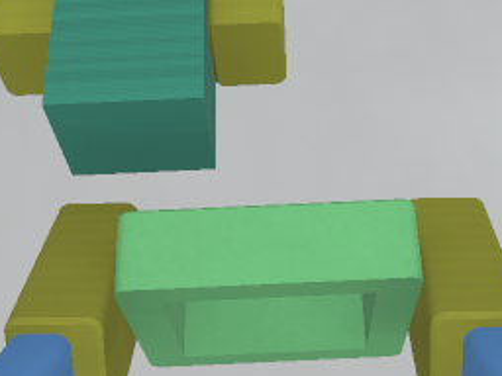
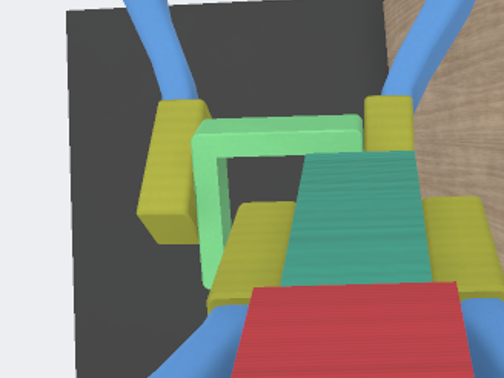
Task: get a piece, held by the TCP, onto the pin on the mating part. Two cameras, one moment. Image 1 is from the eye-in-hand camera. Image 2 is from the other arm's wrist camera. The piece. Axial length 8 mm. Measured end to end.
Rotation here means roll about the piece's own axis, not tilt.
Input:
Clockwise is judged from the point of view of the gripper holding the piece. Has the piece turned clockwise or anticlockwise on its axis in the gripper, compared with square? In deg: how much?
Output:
0°
